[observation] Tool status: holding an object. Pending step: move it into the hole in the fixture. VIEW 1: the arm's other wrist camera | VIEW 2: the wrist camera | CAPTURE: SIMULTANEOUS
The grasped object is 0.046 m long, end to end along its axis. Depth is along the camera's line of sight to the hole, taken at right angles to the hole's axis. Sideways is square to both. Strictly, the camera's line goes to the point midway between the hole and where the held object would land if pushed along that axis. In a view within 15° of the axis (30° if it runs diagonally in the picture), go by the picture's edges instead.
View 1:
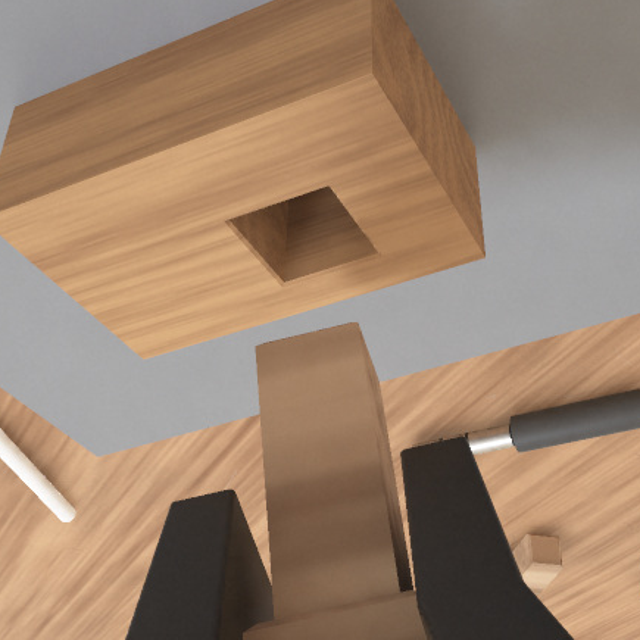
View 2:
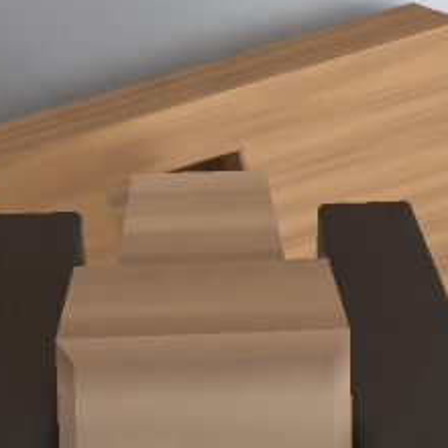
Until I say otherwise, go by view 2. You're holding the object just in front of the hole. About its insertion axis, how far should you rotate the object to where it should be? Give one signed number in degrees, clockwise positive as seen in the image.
-14°
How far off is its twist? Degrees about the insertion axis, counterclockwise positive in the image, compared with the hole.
-14
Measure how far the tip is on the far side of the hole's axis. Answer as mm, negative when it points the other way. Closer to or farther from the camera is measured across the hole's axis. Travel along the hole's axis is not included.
-3.7
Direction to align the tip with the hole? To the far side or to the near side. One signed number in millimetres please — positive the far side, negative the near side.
+3.7
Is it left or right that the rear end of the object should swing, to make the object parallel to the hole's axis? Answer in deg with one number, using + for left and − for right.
-8
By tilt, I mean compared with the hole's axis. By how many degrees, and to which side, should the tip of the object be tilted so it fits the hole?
8° to the left
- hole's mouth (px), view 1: (305, 239)
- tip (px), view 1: (318, 358)
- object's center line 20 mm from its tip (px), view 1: (338, 524)
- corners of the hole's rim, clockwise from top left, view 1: (228, 222), (328, 188), (378, 255), (283, 285)
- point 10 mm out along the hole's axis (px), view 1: (302, 309)
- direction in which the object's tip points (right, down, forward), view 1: [-0.13, -0.74, 0.66]
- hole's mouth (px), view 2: (192, 234)
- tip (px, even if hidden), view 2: (200, 234)
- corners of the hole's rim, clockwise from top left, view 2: (108, 190), (238, 150), (273, 277), (145, 318)
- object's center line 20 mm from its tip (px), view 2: (202, 316)
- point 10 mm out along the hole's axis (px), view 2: (207, 262)
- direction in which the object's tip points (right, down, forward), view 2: [-0.04, -0.10, 0.99]
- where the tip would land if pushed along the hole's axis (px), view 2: (179, 196)
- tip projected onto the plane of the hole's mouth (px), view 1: (321, 257)
